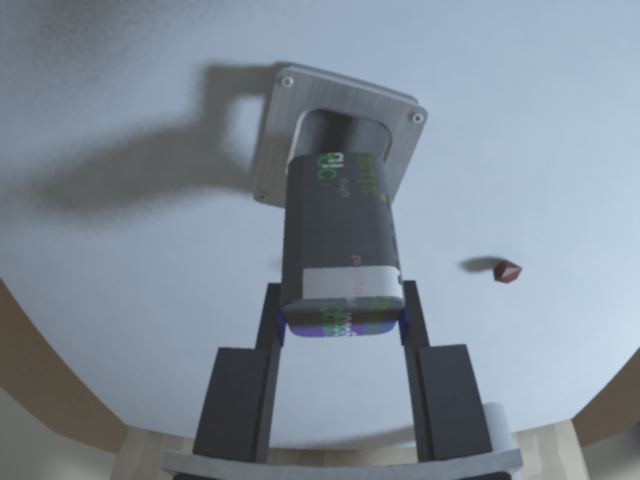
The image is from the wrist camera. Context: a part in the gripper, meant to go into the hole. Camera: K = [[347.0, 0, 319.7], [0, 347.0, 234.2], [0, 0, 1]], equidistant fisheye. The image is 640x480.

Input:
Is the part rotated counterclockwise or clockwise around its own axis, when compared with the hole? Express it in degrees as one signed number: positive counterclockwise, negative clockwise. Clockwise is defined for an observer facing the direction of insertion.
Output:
17.4
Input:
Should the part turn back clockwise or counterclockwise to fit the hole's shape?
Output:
clockwise
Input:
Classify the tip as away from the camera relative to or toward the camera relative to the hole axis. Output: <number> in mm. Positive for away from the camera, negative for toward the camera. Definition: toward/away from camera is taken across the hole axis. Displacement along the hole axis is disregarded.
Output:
6
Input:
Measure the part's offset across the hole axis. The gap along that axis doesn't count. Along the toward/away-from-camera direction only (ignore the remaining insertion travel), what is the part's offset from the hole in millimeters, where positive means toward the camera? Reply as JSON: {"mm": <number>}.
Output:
{"mm": -6}
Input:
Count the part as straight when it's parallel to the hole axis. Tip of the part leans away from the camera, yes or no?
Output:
No
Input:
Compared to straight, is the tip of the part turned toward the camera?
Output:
Yes
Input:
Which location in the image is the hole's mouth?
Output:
(338, 157)
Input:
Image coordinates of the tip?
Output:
(336, 184)
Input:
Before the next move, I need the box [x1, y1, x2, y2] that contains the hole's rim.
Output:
[286, 105, 393, 203]
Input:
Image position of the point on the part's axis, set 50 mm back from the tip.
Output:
(341, 285)
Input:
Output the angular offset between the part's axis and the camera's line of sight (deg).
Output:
48.9°
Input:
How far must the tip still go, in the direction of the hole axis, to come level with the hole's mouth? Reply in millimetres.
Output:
17 mm
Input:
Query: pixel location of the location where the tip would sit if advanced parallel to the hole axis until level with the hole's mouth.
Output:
(336, 169)
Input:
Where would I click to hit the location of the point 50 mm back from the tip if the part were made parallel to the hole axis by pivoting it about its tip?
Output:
(336, 255)
